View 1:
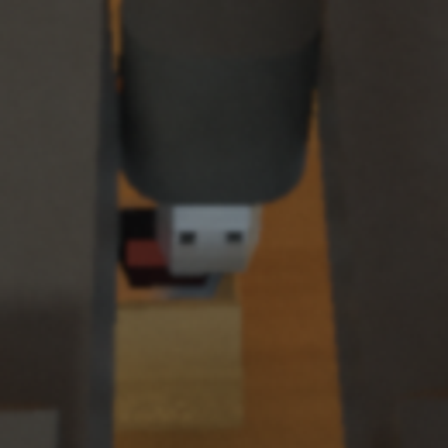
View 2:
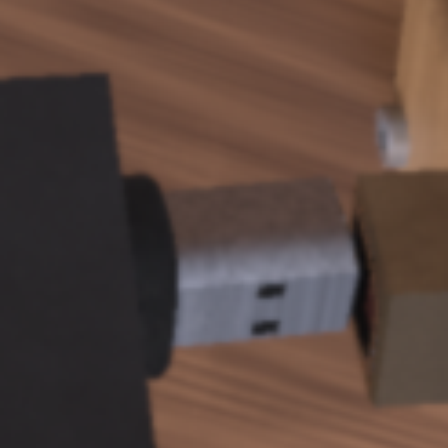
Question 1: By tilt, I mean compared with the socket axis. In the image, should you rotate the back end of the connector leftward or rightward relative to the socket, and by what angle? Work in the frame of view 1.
Leftward, 3°

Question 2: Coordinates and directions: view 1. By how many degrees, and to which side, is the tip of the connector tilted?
3° to the left

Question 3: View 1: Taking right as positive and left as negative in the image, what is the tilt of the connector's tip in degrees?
-3°

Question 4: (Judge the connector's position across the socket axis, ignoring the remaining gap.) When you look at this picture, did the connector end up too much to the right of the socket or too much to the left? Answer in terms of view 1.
right

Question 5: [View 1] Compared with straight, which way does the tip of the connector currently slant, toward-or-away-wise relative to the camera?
Away from the camera

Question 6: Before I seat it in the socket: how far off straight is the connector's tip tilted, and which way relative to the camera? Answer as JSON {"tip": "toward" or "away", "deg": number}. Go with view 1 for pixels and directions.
{"tip": "away", "deg": 6}
